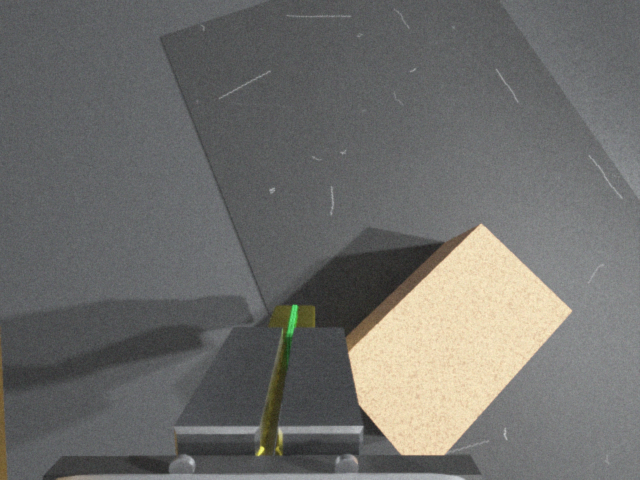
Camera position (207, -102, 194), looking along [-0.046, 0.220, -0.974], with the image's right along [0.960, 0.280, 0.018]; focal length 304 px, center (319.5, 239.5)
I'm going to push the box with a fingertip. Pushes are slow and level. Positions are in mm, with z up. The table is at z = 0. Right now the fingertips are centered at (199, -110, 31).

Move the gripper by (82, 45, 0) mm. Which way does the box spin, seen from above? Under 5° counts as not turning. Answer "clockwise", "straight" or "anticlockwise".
clockwise

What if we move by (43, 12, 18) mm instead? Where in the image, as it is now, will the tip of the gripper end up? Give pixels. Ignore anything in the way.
(388, 322)

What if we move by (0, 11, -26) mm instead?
(303, 299)

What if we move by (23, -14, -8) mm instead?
(329, 357)
